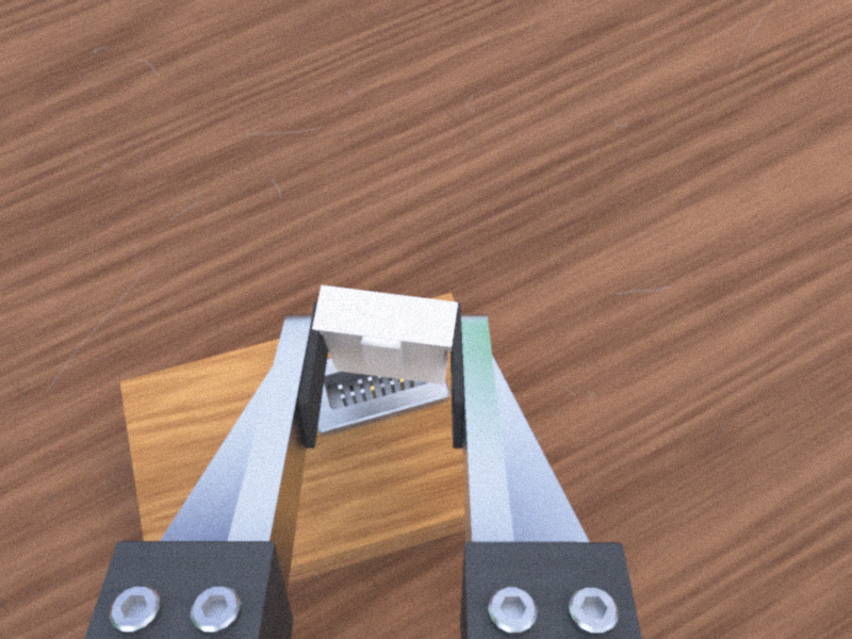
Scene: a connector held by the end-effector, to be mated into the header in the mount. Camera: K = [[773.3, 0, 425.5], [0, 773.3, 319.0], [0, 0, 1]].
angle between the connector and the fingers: 64°
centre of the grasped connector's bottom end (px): (392, 360)
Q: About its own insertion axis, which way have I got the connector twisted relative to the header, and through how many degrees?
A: Clockwise, through 24 degrees.
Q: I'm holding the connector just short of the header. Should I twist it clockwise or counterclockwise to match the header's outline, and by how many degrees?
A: Counterclockwise, 24 degrees.
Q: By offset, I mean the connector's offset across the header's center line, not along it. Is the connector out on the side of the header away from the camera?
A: No
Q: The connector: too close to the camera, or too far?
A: Too close
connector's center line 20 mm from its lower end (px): (385, 317)
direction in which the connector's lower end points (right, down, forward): [0.01, 0.37, 0.93]
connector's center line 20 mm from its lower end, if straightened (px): (386, 317)
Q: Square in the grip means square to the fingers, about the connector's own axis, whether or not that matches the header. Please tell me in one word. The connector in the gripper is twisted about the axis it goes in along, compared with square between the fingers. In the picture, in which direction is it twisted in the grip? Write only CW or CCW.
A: CW
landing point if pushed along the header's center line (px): (396, 389)
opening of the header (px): (375, 379)
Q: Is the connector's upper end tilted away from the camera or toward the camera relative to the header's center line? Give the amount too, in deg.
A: 0°
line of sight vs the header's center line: 17°
